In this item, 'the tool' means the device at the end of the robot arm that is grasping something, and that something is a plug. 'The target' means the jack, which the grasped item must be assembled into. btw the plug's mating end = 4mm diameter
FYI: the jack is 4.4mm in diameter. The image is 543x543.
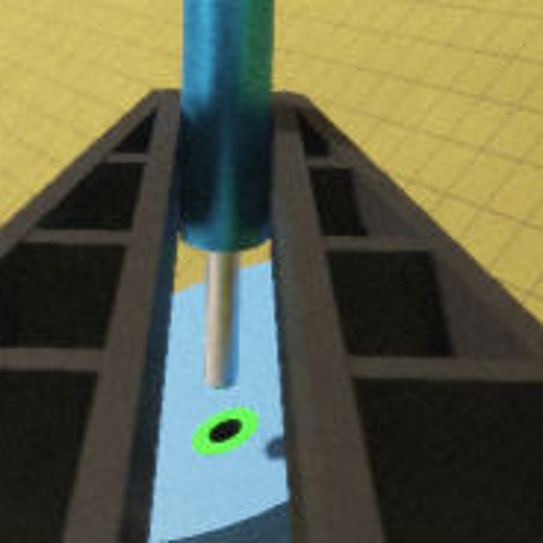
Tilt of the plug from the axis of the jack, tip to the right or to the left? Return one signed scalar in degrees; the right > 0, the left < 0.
-21
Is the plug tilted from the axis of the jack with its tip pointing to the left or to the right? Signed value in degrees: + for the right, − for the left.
-21
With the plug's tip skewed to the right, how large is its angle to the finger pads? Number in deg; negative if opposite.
0
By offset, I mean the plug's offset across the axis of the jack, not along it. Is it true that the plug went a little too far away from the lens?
No
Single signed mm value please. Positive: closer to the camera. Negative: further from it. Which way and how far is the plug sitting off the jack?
1.8
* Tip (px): [220, 383]
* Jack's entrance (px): [225, 431]
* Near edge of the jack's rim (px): [229, 440]
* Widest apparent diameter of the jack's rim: 38 px
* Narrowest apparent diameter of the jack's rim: 20 px
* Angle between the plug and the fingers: 90°
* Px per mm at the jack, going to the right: 8.6
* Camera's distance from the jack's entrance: 15.8 cm
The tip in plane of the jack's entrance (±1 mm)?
No
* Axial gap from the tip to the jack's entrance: 6.7 mm
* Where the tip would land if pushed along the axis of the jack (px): [240, 433]
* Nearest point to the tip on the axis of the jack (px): [205, 381]
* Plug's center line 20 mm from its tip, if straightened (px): [159, 230]
